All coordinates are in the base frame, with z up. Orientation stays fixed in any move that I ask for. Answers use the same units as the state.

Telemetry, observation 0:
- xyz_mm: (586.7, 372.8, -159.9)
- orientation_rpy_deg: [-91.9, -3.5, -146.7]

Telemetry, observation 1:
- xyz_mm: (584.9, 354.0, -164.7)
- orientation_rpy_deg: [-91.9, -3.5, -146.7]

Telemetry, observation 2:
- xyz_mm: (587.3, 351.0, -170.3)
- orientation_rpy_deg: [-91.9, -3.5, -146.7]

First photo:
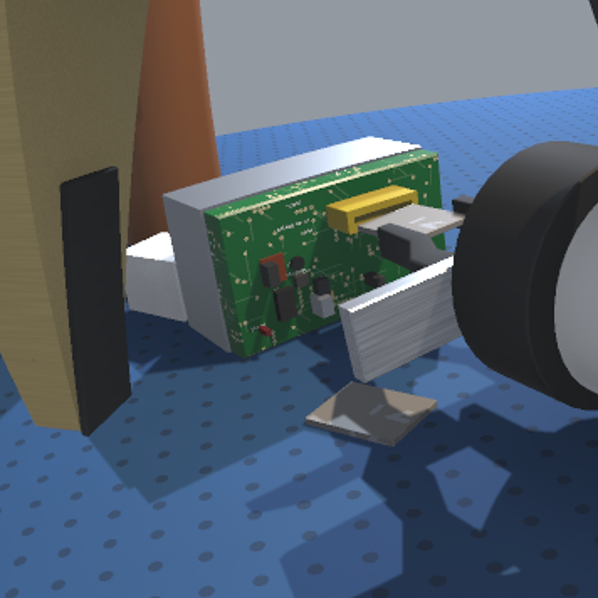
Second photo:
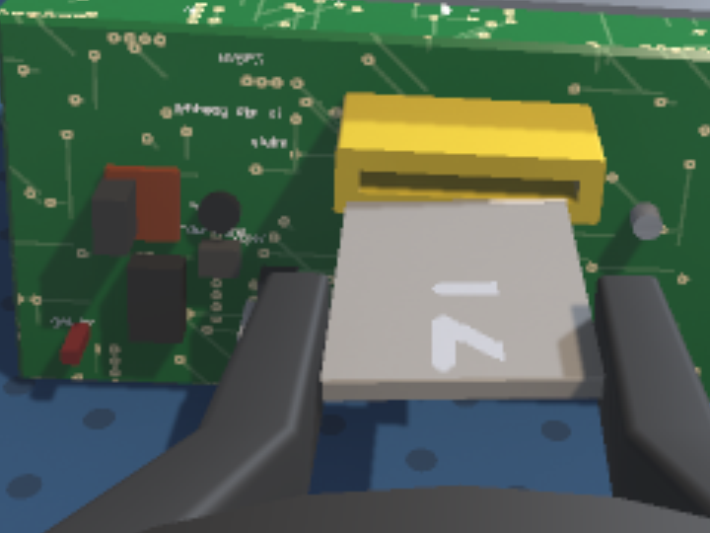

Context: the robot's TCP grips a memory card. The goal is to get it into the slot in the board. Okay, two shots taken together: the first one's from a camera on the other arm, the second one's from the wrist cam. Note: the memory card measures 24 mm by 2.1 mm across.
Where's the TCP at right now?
(587.3, 351.0, -170.3)

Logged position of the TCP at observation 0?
(586.7, 372.8, -159.9)
